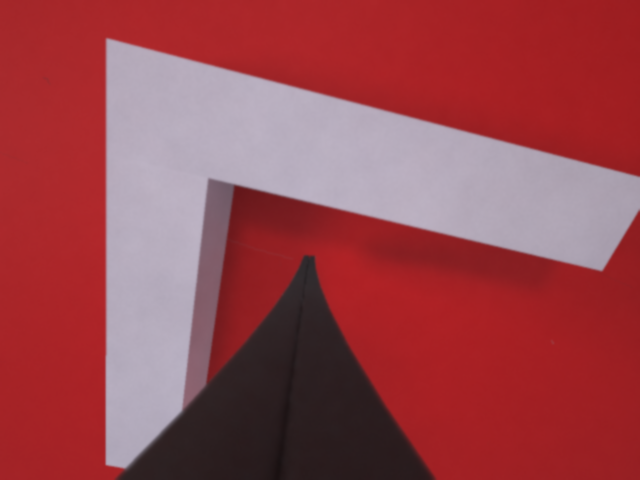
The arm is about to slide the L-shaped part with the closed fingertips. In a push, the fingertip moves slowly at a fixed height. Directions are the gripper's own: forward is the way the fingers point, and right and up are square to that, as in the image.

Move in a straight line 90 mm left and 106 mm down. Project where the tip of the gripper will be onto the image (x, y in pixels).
(128, 459)

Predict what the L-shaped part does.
It slides, and turns clockwise by about 10° (seen from above).
